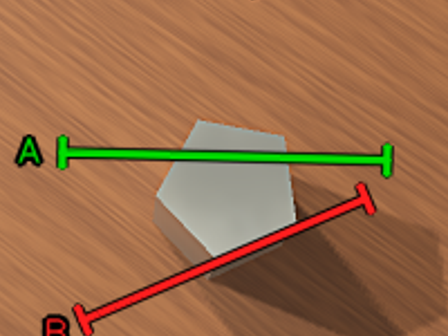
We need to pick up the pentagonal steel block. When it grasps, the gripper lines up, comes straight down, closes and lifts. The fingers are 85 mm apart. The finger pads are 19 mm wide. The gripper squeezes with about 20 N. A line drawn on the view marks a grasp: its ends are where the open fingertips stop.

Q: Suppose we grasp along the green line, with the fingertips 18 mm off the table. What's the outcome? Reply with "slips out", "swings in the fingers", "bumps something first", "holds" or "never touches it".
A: holds
